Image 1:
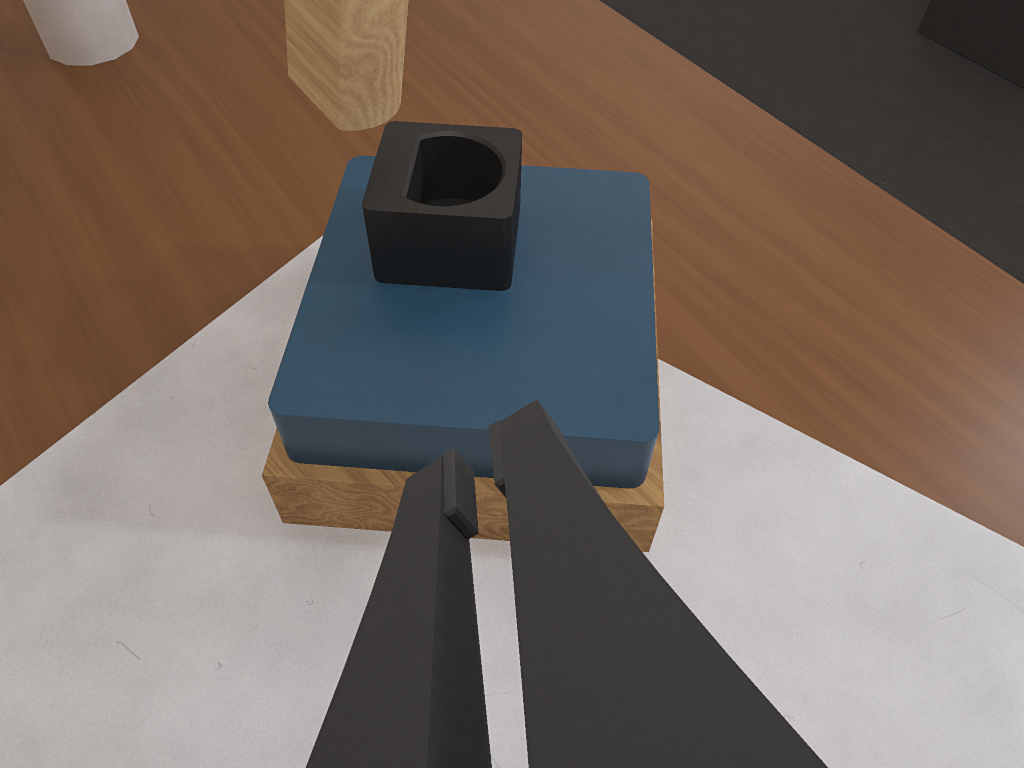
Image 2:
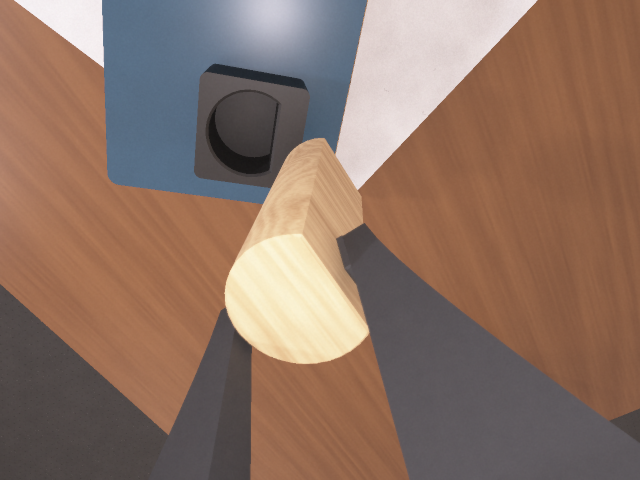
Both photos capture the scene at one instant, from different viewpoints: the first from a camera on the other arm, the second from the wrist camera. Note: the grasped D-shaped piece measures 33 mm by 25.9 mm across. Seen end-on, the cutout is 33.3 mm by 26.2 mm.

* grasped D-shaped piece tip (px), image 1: (342, 95)
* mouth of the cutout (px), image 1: (445, 167)
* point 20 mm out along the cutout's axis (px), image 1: (441, 105)
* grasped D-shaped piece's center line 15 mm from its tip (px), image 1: (342, 46)
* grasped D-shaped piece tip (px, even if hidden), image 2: (322, 179)
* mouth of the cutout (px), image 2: (250, 135)
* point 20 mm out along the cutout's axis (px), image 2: (248, 149)
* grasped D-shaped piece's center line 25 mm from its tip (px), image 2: (318, 202)
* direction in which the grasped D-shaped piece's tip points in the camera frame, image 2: [0.08, -0.43, 0.90]
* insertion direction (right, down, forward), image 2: [-0.08, -0.47, 0.88]
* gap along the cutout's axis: 15.5 mm
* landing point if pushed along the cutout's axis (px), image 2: (319, 167)
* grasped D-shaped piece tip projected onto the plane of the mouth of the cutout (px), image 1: (350, 142)
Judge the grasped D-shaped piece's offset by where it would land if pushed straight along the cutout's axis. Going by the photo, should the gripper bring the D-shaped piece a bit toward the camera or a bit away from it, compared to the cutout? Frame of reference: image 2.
A bit toward the camera, 15.9 mm.
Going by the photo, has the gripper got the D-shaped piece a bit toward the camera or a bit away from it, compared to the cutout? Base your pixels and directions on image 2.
A bit away from the camera, 15.9 mm.
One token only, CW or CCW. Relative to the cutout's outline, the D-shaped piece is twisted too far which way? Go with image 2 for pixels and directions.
CCW
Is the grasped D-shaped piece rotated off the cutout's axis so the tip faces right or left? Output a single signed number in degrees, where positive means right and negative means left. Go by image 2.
8.9
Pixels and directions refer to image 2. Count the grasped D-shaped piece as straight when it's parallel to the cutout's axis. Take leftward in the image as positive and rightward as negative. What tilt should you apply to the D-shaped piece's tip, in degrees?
8.9°
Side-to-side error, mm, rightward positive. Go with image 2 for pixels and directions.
26.8 mm
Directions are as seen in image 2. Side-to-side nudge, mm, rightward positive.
-26.8 mm
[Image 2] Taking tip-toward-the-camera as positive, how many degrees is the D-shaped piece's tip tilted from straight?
-2.9 degrees
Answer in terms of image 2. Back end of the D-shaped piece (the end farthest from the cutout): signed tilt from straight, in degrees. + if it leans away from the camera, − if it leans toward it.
-2.9°
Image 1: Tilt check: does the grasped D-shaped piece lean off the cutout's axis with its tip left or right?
left
